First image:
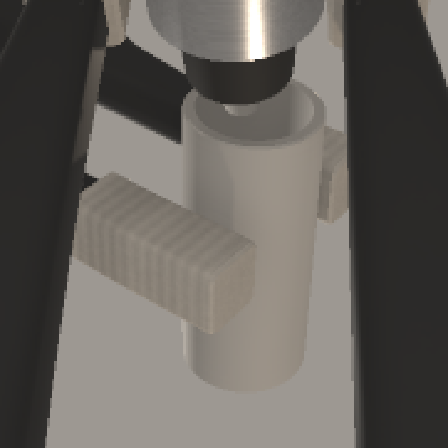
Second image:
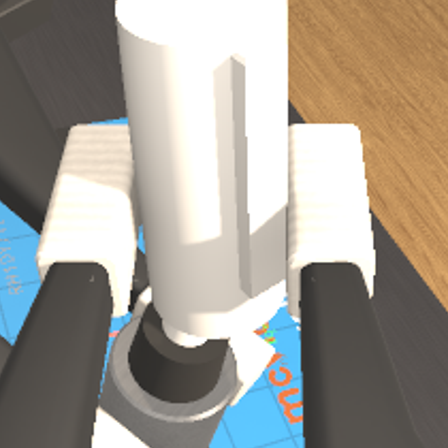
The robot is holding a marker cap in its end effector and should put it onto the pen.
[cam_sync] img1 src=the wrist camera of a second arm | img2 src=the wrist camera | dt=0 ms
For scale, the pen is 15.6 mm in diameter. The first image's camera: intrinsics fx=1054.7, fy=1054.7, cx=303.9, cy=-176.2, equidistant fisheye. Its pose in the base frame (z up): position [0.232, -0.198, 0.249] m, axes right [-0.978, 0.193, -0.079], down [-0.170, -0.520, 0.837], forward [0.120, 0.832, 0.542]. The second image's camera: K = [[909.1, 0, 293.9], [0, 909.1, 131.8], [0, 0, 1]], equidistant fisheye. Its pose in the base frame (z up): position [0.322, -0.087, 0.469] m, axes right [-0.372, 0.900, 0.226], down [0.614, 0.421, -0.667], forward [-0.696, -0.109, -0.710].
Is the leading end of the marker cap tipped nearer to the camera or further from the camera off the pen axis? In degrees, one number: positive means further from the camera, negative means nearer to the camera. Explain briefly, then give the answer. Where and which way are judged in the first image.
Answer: Leading end at x=254, y=106
30 mm back along its center line: x=247, y=269
If it were straight, that would be at x=260, y=230
The difference has a component of 41.8 px nearer to the camera
At about 5.27 px/mm, that's 41.8 / 5.27 = 7.9 mm
Its rear end leans asin(7.9 / 30) = 15° that way, so its leading end points further from the camera
Answer: 15
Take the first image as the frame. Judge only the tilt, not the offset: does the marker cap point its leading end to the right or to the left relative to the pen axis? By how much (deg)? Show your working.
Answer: Leading end at x=254, y=106
30 mm back along its center line: x=247, y=269
If it were straight, that would be at x=260, y=230
The difference has a component of 15.6 px to the left
At about 6.5 px/mm, that's 15.6 / 6.5 = 2.4 mm
Its rear end leans asin(2.4 / 30) = 5° that way, so its leading end points to the right
Answer: right, 5 deg
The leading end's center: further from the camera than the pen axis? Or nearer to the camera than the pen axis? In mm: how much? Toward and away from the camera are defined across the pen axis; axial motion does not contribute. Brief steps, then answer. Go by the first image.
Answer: The first image: leading end at x=254, y=106, pen at x=241, y=103
The second image: leading end at x=217, y=288, pen at x=196, y=298
Let g be the gap along the axis, d the offset away from the first image's camera, and s the offset to the right in the first image
s ≈ 1.7 mm
In the first image it looks 0.6 mm out along the axis: 0.67 g - 0.75 d + 0.01 s = 0.6
In the second image it looks 2.5 mm across the axis (right is positive): 0.9 d + 0.44 s = 2.5
Solving: g = 3.0 mm, d = 1.9 mm
Answer: further, 1.9 mm
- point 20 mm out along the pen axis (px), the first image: x=247, y=192
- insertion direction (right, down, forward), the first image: [0.00, -0.84, -0.55]
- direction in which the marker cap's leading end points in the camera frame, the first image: [0.06, -0.95, -0.30]
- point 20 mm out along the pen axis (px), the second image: x=225, y=212
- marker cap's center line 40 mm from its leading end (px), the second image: x=203, y=58
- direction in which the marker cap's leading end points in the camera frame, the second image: [-0.01, 0.79, 0.61]
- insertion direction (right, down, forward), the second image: [-0.27, 0.70, 0.66]
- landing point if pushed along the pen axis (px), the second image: x=213, y=300
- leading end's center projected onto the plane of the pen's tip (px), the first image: x=253, y=91
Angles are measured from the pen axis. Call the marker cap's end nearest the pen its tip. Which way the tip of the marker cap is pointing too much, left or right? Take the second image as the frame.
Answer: It points too much to the right.
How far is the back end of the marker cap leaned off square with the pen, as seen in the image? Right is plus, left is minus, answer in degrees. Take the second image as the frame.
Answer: -16°
